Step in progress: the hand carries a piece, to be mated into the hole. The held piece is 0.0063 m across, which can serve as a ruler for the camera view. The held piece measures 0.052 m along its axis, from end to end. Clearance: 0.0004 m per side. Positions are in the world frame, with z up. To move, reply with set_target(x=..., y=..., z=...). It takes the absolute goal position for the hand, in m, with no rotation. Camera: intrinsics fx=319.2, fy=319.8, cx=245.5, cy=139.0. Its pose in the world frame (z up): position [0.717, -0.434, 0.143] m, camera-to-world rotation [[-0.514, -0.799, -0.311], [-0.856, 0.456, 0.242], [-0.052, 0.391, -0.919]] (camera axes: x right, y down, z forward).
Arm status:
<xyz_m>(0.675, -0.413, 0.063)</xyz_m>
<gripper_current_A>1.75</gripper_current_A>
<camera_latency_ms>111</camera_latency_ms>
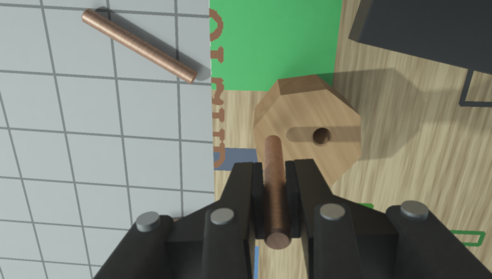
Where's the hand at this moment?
(0.675, -0.413, 0.063)
